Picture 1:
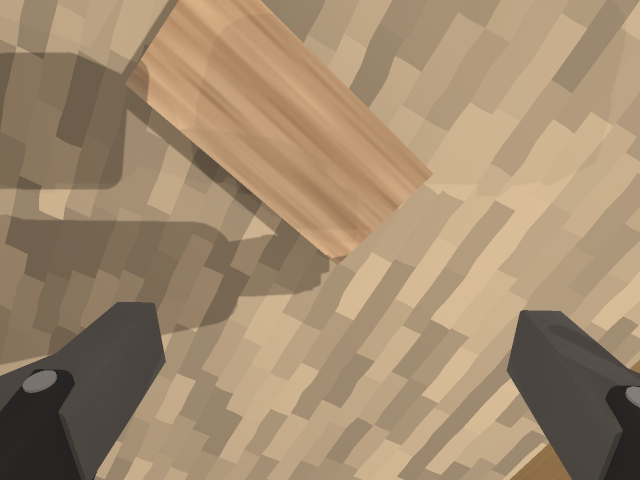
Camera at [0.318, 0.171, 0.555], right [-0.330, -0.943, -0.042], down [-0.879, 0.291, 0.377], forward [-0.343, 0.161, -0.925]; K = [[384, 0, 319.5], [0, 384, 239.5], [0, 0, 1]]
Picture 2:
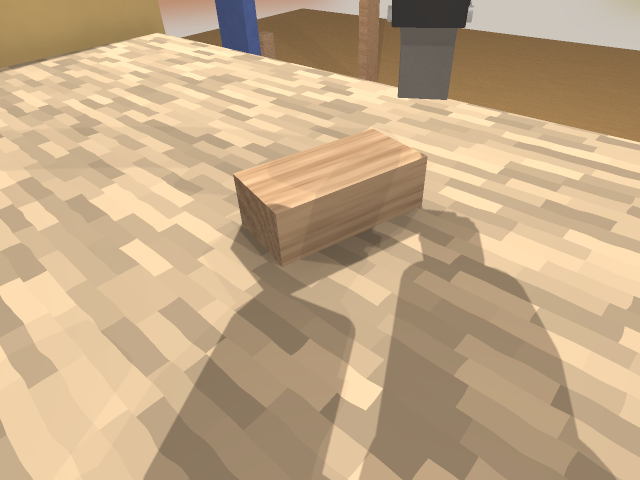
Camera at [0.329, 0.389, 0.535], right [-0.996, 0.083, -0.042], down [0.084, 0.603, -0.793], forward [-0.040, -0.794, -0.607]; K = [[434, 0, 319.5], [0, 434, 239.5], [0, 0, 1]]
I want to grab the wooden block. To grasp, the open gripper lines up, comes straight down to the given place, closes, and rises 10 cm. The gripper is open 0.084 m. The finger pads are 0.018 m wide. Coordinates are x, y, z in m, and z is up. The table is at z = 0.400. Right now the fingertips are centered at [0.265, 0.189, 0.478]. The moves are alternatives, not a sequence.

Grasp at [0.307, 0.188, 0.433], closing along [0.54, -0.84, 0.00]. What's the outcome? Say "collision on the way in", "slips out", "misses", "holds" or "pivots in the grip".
misses

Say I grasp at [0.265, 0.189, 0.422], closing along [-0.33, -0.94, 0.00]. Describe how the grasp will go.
It slips out as the fingers close.

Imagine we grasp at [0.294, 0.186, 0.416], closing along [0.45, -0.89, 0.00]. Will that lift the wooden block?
Yes.

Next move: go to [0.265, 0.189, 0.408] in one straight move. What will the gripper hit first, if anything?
Nothing

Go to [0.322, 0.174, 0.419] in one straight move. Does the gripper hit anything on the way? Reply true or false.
true

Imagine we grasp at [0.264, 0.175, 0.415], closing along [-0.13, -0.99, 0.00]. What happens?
It slips out as the fingers close.

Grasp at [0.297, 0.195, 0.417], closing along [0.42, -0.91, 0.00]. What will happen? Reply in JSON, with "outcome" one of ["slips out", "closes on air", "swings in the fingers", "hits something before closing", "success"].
{"outcome": "success"}

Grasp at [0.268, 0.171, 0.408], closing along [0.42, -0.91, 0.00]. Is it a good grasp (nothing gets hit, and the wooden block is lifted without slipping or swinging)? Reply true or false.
true

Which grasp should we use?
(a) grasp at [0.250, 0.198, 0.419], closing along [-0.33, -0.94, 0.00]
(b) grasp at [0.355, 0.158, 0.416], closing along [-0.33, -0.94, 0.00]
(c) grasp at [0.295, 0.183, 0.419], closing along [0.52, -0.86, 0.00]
(c)

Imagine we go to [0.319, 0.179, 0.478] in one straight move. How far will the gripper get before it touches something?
All the way
